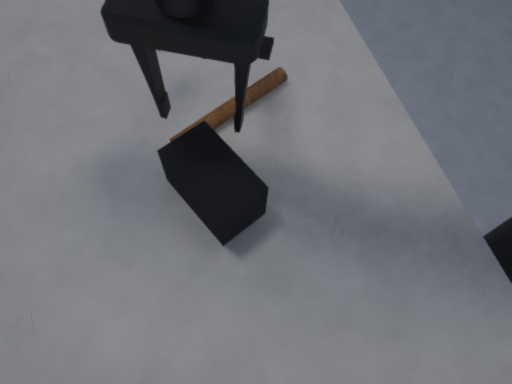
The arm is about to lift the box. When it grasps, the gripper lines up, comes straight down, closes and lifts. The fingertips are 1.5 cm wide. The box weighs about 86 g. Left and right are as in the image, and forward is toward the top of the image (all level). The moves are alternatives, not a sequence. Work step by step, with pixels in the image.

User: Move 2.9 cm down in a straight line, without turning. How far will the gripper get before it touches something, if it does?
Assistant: Path of the gripper's tip: (202, 119) to (204, 136)
Height above the table: 7.0 cm to 4.1 cm
Nothing is in the way.
Answer: All the way

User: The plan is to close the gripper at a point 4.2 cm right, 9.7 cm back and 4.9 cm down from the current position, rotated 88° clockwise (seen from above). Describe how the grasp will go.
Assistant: Open fingertips: (237, 263) and (249, 200)
Their height above the table: 2.1 cm
Way in: a finger hits the box at (258, 181).
Answer: A finger hits the box on the way in.
